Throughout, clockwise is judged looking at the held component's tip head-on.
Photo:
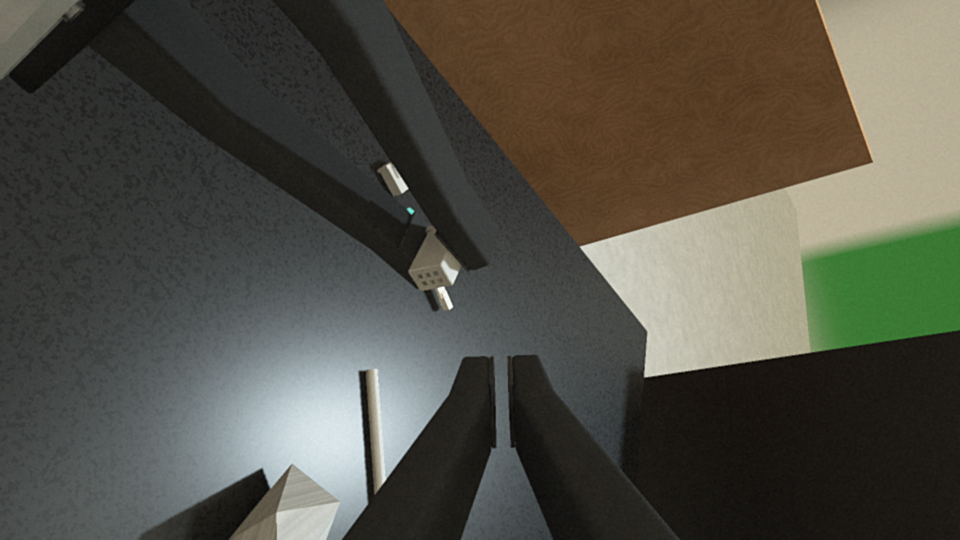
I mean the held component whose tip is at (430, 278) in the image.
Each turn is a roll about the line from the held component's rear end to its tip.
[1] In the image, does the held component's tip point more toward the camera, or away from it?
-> Toward
